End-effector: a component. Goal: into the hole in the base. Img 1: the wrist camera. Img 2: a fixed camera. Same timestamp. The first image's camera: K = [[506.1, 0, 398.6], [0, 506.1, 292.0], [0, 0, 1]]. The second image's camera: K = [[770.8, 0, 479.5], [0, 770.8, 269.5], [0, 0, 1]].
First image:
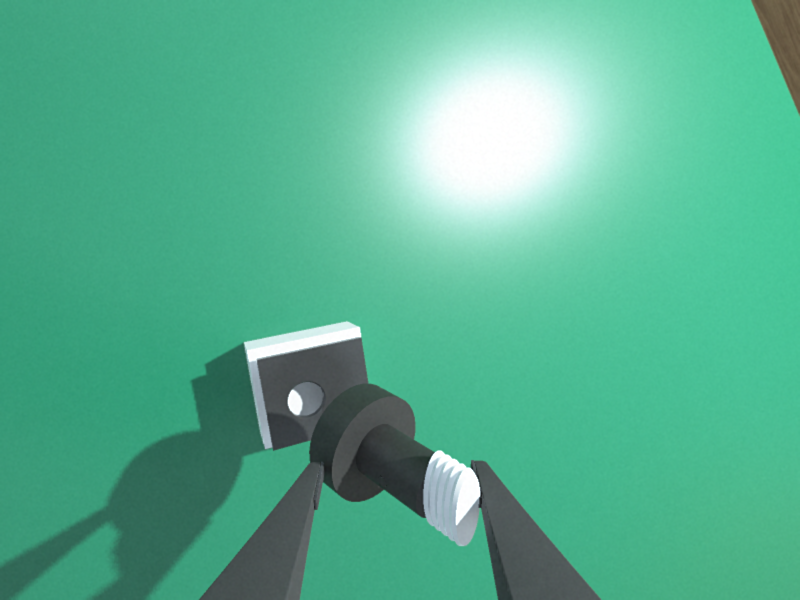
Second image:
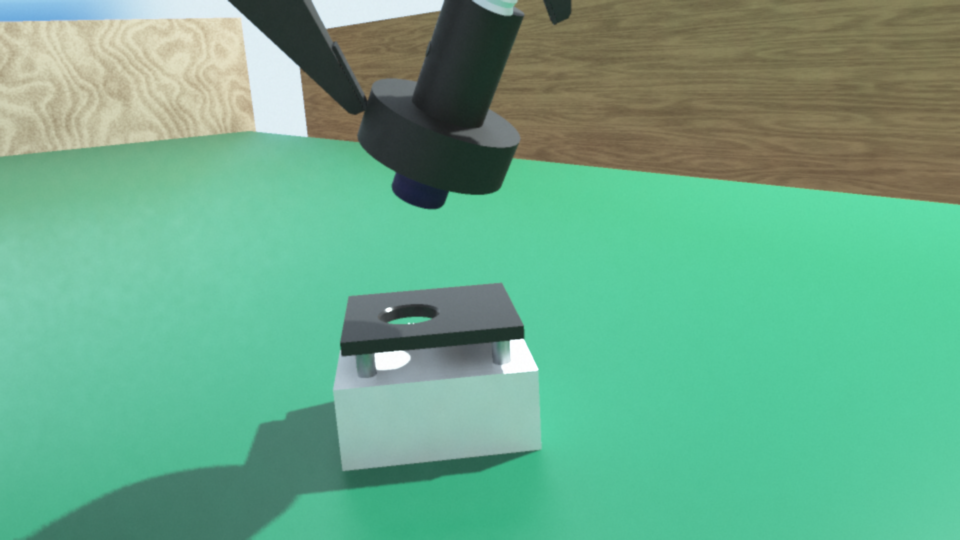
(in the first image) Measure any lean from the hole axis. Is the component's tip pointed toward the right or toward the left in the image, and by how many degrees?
Toward the left, 24°

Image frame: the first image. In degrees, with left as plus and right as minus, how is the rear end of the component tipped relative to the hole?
-24°

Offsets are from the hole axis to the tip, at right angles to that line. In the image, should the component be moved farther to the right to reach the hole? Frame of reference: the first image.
No

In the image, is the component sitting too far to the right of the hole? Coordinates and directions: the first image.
Yes

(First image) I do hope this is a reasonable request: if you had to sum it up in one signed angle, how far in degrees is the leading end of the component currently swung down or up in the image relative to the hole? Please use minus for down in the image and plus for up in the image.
+11°

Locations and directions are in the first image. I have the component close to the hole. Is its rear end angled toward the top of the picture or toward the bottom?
Bottom
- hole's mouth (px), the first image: [306, 400]
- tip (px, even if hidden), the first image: [334, 421]
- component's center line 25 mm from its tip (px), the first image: [378, 450]
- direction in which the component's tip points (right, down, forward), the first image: [-0.69, -0.23, 0.68]
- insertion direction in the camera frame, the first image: [-0.35, -0.07, 0.93]
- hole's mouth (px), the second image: [409, 313]
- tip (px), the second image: [417, 196]
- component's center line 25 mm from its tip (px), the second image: [448, 107]
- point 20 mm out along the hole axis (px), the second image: [402, 242]
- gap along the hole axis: 32 mm
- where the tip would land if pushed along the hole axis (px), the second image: [426, 312]
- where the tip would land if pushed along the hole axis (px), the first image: [317, 398]
